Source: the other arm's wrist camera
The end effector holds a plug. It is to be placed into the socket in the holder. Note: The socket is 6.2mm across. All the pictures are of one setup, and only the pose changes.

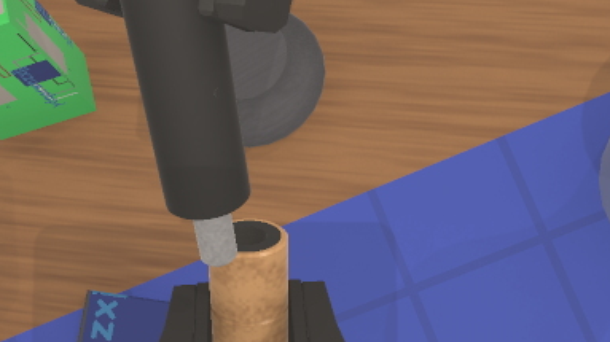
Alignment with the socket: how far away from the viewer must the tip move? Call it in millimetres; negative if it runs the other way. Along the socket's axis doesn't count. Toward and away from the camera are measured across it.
10.4

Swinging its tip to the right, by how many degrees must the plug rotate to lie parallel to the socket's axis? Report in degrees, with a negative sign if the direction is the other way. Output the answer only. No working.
-6

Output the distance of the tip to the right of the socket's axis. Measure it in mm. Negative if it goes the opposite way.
-4.3
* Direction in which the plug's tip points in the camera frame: [0.14, 0.77, 0.63]

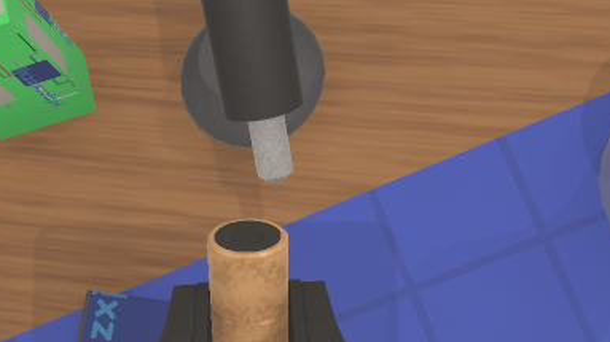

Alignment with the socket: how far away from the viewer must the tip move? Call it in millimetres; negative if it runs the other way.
-2.2

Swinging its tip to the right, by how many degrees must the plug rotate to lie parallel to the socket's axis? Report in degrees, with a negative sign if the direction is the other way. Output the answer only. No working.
-9

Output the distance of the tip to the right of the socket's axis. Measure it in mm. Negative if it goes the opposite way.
4.7
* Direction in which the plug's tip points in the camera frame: [0.19, 0.87, 0.46]

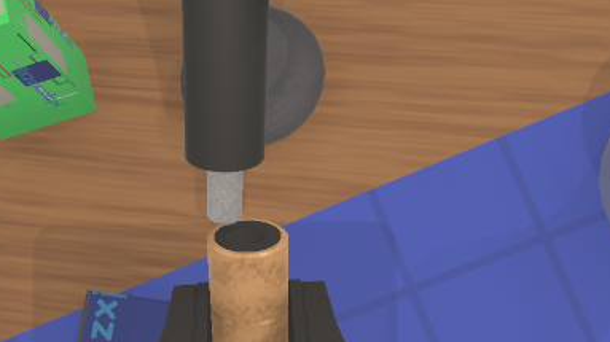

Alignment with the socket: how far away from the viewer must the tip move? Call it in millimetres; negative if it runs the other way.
-2.0

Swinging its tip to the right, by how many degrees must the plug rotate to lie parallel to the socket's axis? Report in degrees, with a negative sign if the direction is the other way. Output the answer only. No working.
2

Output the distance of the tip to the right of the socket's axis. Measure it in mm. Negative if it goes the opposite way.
-3.5
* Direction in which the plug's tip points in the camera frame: [-0.01, 0.83, 0.55]

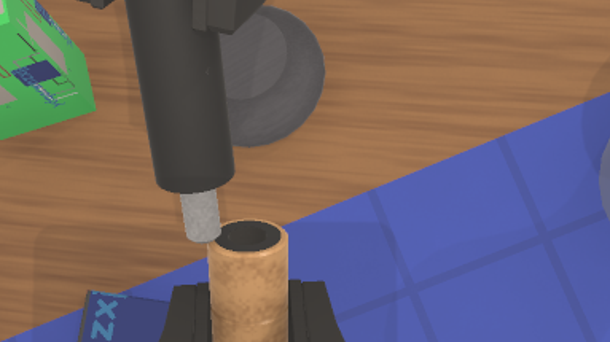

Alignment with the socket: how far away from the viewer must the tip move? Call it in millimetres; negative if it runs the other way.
0.5

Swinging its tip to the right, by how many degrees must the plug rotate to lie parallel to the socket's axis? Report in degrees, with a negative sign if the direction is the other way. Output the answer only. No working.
-4

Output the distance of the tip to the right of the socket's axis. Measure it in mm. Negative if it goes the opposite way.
-6.8
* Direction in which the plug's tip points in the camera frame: [0.11, 0.81, 0.58]

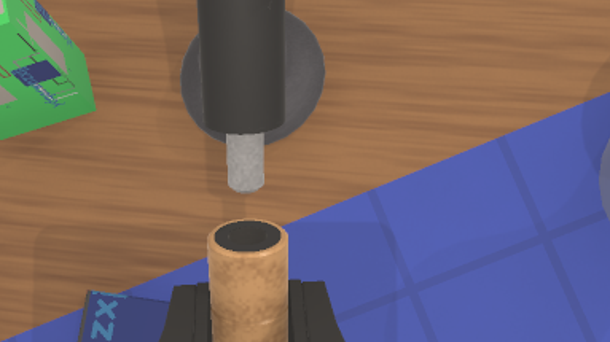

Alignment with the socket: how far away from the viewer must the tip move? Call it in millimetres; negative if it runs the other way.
0.0

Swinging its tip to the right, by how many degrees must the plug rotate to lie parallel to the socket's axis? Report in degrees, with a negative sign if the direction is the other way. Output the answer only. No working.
0

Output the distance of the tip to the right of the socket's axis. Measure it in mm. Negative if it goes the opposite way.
0.0
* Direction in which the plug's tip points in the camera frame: [0.03, 0.84, 0.54]

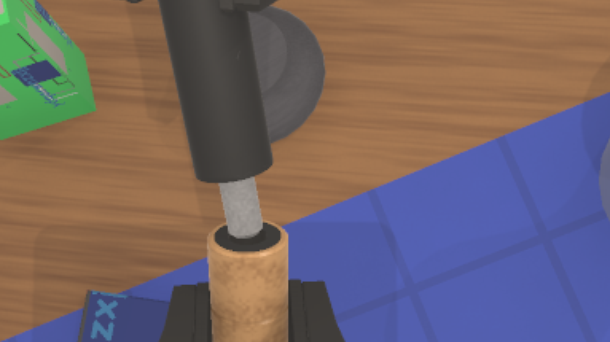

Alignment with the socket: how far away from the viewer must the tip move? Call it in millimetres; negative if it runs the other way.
0.0

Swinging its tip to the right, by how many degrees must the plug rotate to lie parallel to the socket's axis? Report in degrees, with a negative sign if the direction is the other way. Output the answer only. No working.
-8

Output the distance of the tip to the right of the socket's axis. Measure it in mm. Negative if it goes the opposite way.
-0.1
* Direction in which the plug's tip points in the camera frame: [0.18, 0.87, 0.47]

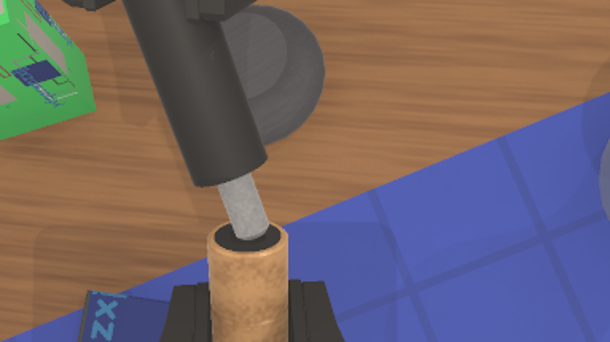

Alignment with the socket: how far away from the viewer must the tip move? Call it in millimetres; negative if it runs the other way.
1.1

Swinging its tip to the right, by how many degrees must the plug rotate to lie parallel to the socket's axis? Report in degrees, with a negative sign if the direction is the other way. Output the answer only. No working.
-18

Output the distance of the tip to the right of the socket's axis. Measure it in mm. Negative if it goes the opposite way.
1.1
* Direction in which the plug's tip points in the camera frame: [0.34, 0.86, 0.39]

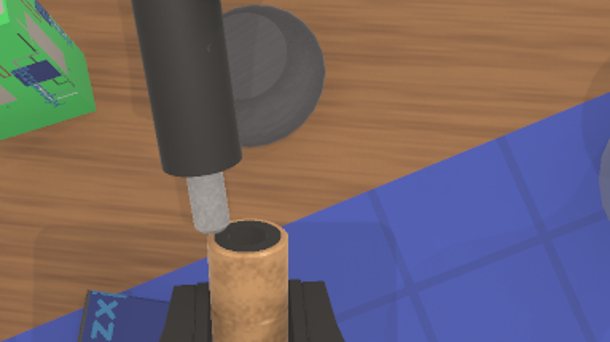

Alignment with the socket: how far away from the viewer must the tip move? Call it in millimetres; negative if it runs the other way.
2.3

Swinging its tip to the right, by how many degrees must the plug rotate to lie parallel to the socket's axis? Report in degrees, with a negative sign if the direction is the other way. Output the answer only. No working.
-6

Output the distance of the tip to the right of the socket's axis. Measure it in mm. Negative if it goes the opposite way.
-5.3
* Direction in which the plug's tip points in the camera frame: [0.14, 0.86, 0.49]
